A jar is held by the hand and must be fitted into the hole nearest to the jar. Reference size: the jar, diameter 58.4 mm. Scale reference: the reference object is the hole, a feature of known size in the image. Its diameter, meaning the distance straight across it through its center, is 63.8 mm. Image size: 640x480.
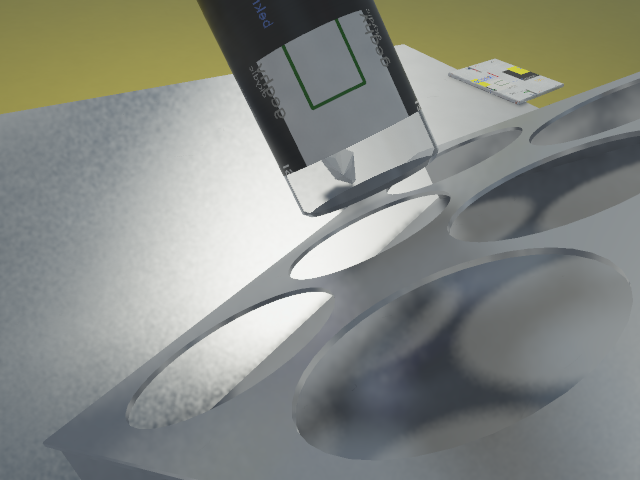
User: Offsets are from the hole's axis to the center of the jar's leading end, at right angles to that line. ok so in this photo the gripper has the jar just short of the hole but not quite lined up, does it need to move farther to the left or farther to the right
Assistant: farther to the left
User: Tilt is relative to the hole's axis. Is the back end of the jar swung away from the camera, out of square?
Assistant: Yes
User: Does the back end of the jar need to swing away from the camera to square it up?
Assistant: No
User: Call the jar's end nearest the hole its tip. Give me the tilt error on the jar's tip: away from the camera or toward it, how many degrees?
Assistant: Toward the camera, 3°
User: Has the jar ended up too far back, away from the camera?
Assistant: Yes
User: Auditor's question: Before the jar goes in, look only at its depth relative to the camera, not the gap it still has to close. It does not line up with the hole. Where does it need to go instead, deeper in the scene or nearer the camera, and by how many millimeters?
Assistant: Nearer the camera, 22.5 mm
